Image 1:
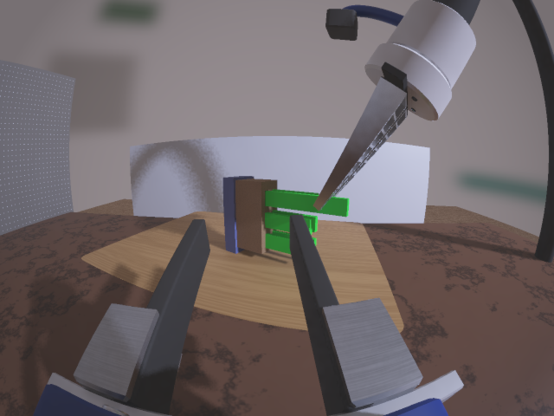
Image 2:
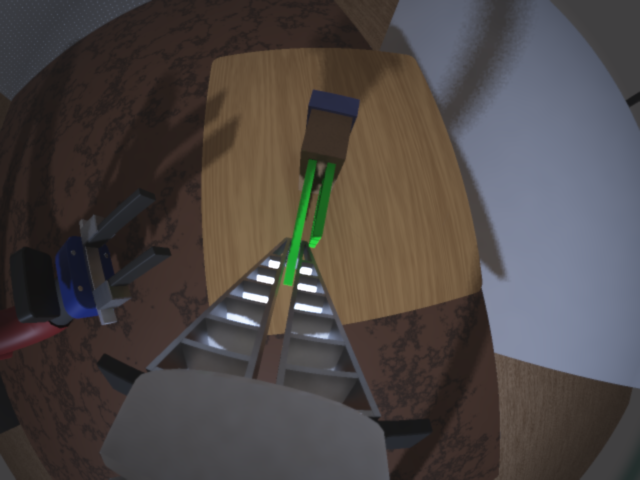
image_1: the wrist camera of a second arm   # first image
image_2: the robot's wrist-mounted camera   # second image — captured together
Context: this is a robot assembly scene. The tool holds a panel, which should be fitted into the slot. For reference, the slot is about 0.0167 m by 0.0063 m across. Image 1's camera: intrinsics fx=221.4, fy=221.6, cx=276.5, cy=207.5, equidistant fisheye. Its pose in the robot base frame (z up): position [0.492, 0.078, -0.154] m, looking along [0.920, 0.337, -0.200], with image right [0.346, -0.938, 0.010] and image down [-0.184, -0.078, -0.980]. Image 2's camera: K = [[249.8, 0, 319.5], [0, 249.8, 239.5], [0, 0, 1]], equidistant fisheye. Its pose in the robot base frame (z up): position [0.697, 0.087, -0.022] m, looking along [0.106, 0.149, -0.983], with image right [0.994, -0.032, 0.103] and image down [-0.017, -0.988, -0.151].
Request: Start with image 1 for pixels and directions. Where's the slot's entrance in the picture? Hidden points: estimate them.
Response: [266, 198]
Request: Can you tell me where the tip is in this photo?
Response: [266, 198]
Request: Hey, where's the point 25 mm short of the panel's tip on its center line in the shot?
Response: [286, 200]
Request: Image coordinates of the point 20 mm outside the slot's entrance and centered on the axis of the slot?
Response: [282, 199]
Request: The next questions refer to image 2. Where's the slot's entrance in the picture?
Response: [312, 164]
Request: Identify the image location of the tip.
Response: [312, 164]
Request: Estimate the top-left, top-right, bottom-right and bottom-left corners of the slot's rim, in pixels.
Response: [308, 158], [317, 160], [315, 169], [307, 168]
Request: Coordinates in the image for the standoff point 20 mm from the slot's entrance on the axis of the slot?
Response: [306, 188]
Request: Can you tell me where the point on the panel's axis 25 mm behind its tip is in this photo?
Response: [305, 195]
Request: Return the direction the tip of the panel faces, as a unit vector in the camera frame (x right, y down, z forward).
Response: [0.18, -0.97, 0.17]
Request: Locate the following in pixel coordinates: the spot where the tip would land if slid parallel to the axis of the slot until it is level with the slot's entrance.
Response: [312, 164]
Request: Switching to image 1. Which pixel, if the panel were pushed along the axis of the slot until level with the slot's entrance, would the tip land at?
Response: [266, 198]
